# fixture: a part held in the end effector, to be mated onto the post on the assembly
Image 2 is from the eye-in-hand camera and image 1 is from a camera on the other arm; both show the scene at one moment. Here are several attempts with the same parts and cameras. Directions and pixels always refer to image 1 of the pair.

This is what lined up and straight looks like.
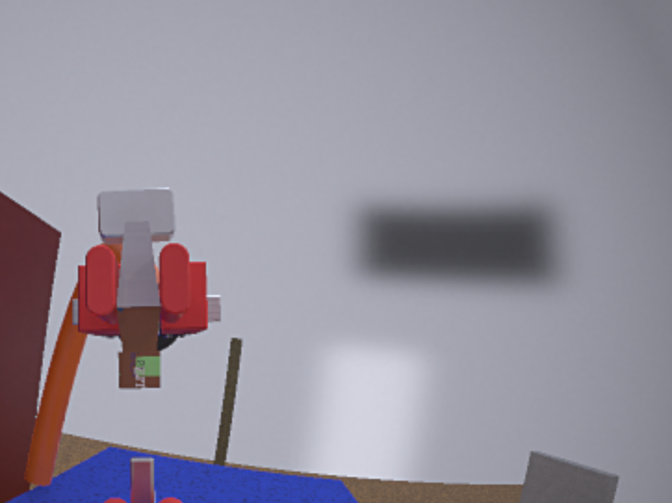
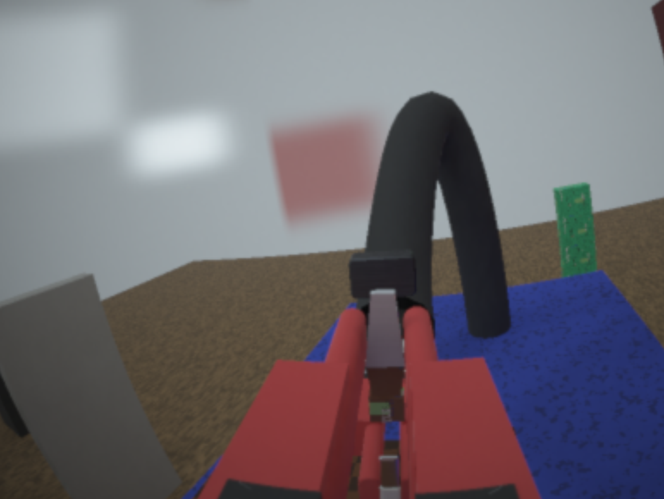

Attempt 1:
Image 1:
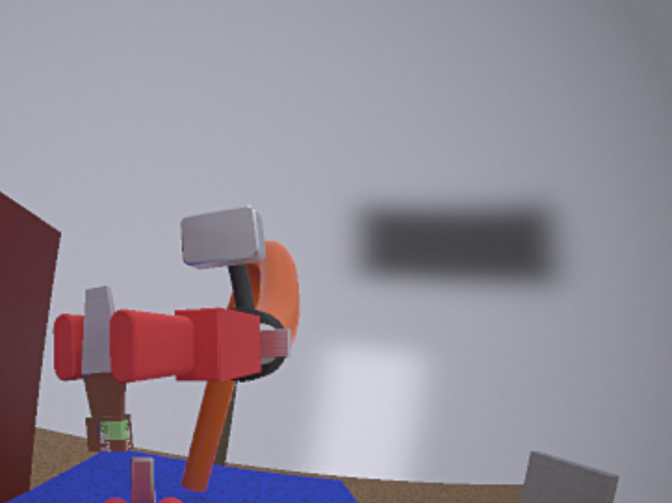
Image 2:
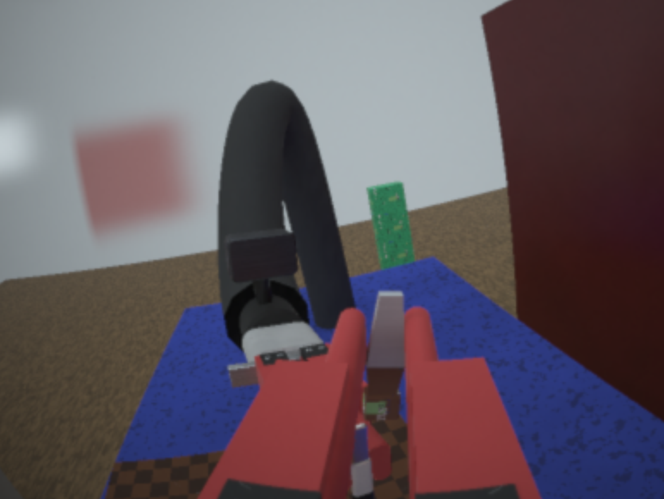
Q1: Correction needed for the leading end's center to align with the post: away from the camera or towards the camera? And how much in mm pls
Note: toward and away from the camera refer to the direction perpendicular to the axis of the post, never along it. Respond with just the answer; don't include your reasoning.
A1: 0.9 mm towards

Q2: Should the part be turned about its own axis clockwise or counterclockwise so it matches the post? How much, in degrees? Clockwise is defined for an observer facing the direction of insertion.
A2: 20° counterclockwise

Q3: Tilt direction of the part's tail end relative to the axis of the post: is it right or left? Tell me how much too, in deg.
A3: 4° left

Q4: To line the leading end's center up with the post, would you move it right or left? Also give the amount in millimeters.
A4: 10.6 mm right

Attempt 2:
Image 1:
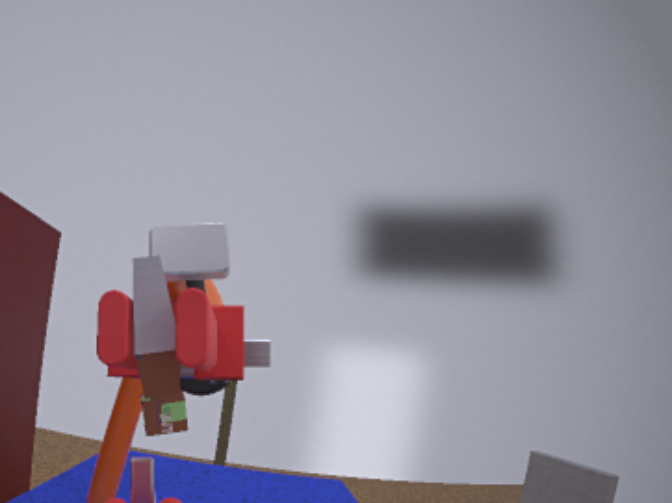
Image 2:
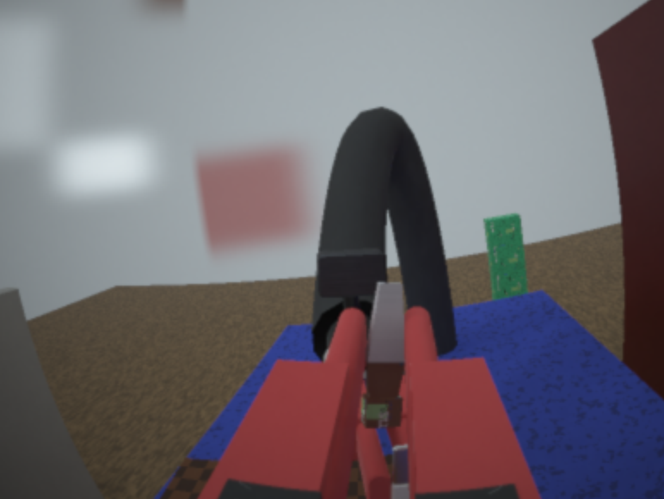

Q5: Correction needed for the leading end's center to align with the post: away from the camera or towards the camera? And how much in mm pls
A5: 3.3 mm away

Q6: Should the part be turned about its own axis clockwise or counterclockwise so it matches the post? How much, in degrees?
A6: 5° clockwise

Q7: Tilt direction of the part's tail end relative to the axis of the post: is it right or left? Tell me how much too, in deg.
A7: 5° left

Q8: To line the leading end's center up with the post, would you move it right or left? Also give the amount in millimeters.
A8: 8.4 mm left

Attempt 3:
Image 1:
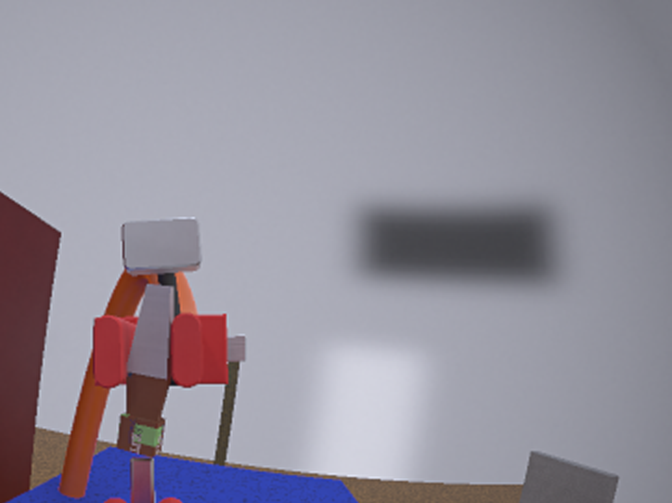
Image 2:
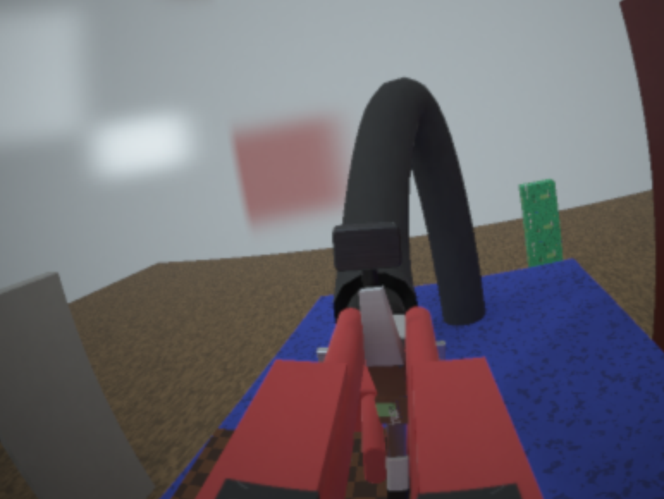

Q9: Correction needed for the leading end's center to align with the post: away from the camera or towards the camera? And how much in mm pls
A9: 1.6 mm towards

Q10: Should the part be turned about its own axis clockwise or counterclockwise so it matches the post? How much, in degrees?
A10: 20° counterclockwise

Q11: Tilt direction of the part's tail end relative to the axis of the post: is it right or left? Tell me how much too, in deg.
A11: 8° right

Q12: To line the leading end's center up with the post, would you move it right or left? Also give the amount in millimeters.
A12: 1.0 mm right

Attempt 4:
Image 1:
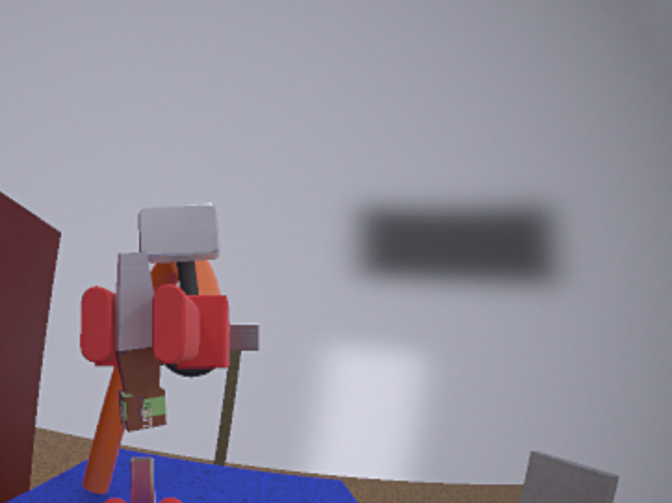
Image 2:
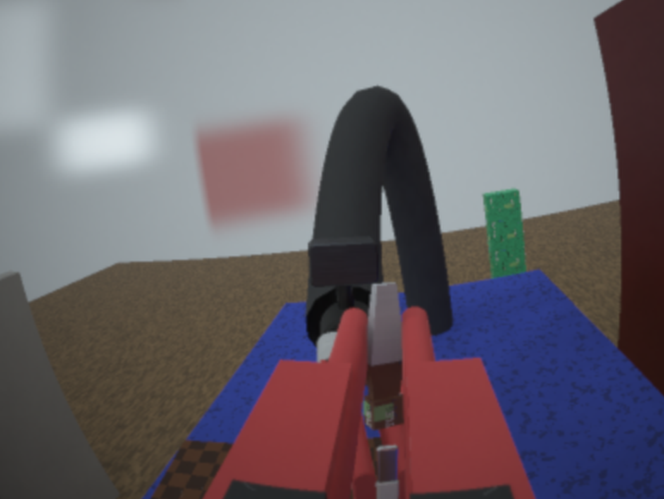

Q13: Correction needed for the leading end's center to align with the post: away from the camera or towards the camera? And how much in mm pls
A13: 1.5 mm away

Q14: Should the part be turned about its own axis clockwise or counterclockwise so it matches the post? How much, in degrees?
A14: 20° clockwise

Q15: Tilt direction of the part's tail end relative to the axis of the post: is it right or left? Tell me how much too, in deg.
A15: 3° left

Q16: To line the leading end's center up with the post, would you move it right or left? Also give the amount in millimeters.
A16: 0.8 mm left

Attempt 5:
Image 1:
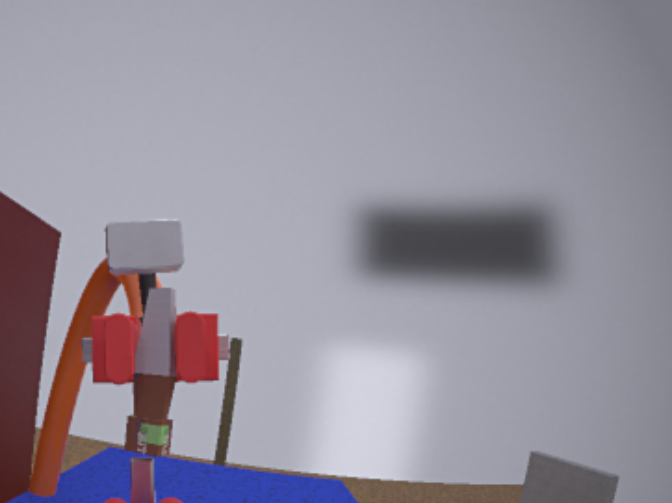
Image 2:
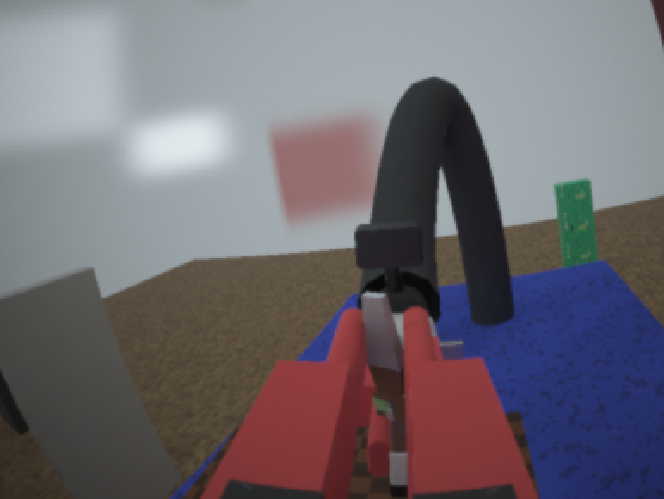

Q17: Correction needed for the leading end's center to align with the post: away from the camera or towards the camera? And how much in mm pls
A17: 0.3 mm towards

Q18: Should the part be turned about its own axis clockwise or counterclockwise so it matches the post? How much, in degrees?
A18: 29° counterclockwise

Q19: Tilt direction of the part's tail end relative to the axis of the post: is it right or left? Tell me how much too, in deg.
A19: 7° right

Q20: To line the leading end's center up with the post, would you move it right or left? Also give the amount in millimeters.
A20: 1.8 mm left
